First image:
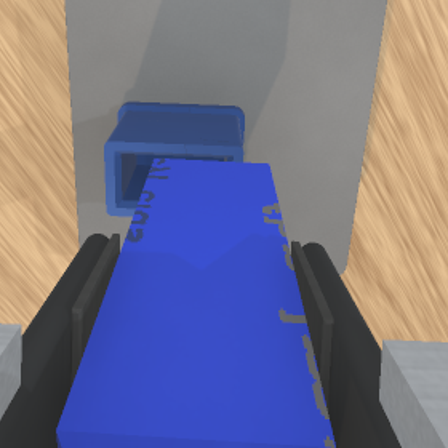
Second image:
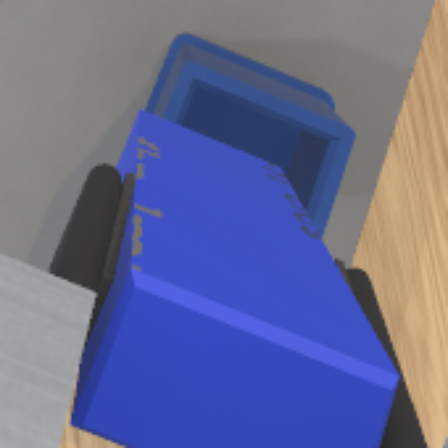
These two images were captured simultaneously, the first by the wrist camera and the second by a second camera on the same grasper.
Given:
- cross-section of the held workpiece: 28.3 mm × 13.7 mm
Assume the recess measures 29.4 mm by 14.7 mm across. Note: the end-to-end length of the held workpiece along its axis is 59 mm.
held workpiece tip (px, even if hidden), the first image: [210, 183]
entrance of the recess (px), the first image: [173, 182]
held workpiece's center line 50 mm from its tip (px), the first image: [198, 402]
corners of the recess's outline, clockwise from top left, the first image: [119, 156], [227, 160], [225, 207], [120, 203]
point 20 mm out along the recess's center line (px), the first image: [163, 230]
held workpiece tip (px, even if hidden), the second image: [195, 173]
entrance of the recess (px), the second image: [251, 152]
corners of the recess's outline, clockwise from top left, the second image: [197, 87], [331, 143], [306, 219], [168, 161]
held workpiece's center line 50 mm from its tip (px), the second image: [229, 346]
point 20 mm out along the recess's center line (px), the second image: [268, 191]
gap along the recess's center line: 8.1 mm
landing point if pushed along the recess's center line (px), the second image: [193, 158]
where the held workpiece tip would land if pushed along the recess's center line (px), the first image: [211, 167]
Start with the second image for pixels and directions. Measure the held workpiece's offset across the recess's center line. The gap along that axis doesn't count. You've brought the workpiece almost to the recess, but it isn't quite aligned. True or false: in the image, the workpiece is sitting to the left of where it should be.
True
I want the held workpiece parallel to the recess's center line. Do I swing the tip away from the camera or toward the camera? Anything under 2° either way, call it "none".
none
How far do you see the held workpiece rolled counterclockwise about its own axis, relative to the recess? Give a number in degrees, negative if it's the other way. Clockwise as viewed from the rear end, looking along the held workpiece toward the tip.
0
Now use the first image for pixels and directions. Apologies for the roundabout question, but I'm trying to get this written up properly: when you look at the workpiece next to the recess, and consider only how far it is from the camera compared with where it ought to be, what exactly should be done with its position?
Move it farther from the camera
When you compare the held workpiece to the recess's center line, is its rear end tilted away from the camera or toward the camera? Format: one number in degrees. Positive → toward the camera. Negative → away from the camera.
0
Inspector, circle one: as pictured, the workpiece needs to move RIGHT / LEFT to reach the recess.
Left
